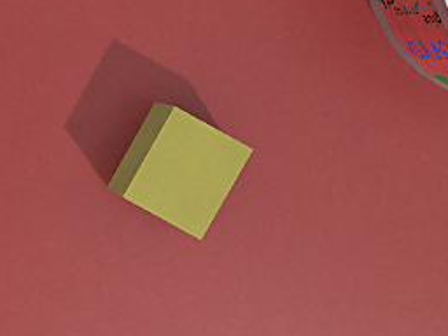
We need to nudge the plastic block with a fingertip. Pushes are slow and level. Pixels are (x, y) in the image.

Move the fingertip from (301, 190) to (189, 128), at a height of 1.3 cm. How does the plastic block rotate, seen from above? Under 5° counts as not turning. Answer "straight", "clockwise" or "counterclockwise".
counterclockwise
